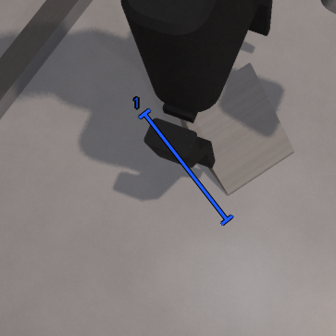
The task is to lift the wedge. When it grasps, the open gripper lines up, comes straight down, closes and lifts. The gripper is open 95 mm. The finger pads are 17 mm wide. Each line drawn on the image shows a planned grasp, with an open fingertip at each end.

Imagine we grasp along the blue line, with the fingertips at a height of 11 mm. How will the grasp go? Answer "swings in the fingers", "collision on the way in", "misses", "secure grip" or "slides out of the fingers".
misses
